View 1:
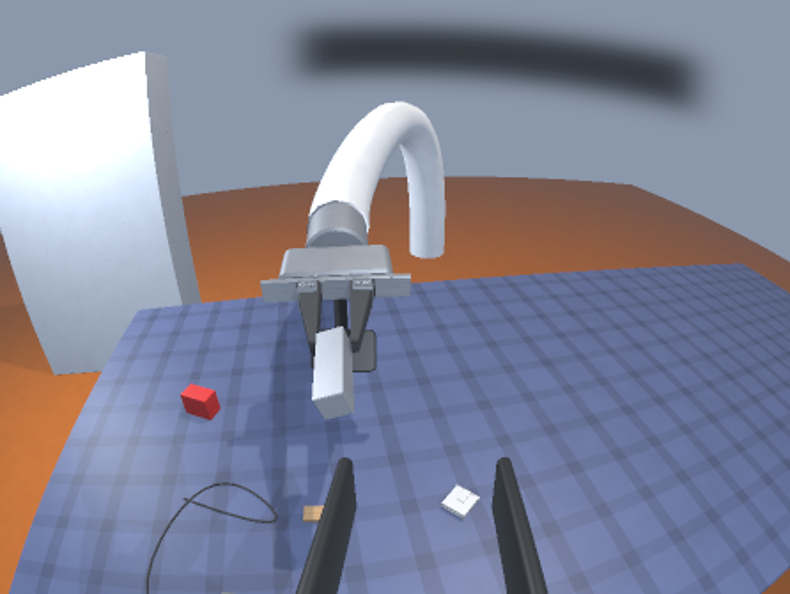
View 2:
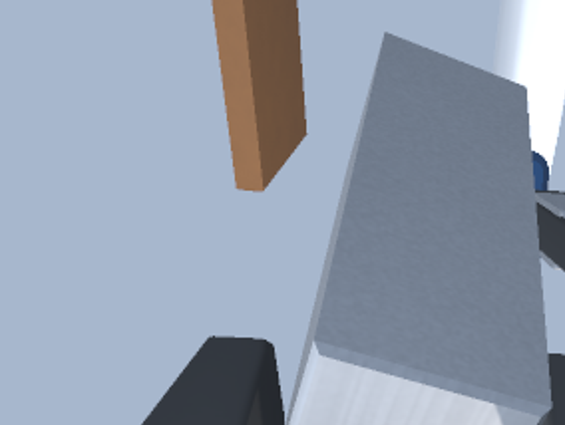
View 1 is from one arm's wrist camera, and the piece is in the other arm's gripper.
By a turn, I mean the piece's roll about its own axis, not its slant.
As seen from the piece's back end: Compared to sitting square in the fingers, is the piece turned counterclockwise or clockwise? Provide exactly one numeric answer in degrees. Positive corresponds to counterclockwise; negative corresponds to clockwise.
-17
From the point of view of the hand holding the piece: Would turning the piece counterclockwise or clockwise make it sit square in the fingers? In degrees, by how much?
17° counterclockwise
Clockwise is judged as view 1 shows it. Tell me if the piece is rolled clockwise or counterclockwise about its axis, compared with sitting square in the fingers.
counterclockwise
